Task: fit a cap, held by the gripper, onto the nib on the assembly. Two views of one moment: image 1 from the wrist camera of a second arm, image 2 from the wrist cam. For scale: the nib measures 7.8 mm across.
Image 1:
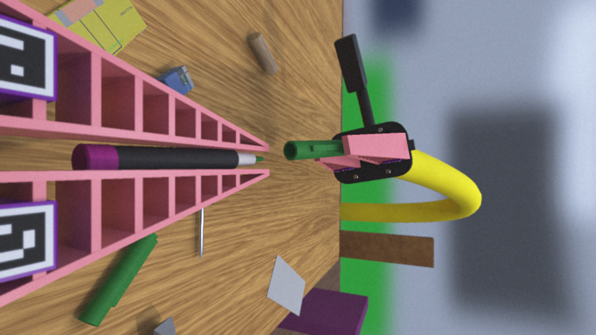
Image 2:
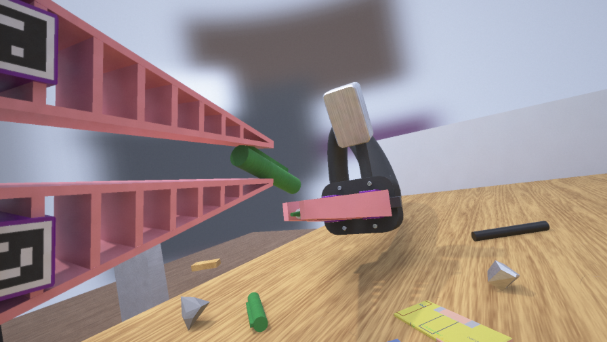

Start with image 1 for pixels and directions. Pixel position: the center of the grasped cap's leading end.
[289, 150]
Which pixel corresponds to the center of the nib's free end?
[262, 159]
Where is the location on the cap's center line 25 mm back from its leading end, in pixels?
[316, 149]
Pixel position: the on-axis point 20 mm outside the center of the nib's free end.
[280, 158]
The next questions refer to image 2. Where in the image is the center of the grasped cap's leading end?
[293, 185]
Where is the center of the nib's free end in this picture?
[291, 214]
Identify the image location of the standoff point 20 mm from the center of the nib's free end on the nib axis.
[274, 216]
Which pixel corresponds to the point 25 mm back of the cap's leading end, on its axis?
[273, 174]
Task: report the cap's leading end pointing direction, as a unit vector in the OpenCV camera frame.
[0.45, 0.31, 0.84]
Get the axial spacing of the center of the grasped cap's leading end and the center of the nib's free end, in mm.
1.4 mm
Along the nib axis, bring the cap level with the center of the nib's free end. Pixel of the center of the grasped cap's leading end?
[294, 185]
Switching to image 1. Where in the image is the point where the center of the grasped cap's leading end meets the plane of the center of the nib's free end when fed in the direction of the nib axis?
[288, 150]
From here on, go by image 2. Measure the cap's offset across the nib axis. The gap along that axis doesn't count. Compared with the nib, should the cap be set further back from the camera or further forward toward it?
Further back
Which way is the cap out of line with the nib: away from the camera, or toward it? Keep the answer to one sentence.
It is out of line toward the camera.
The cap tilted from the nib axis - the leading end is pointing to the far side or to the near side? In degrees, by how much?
far side, 1°
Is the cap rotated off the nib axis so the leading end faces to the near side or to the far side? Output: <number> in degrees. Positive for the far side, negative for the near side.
1
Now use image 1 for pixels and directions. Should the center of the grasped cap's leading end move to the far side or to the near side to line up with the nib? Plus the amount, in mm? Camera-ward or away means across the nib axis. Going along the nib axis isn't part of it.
far side, 18.8 mm
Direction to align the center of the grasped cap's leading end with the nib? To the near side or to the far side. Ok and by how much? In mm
far side, 18.8 mm
